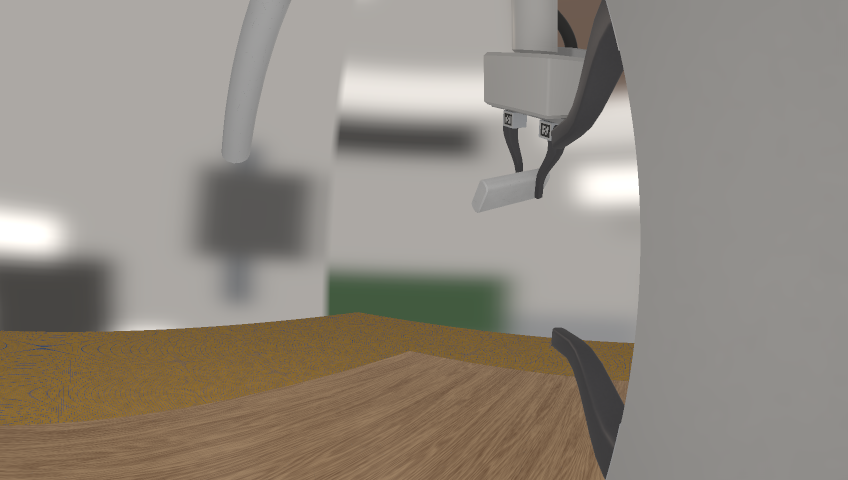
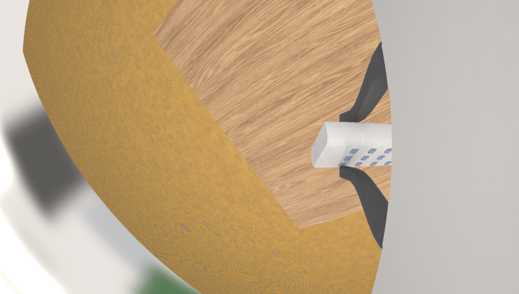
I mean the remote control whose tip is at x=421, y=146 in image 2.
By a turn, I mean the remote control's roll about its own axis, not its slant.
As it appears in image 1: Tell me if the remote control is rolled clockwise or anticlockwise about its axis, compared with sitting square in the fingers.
Clockwise
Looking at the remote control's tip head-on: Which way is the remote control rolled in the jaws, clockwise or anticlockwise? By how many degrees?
27° clockwise
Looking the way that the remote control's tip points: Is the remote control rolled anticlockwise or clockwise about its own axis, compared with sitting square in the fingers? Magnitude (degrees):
27° anticlockwise
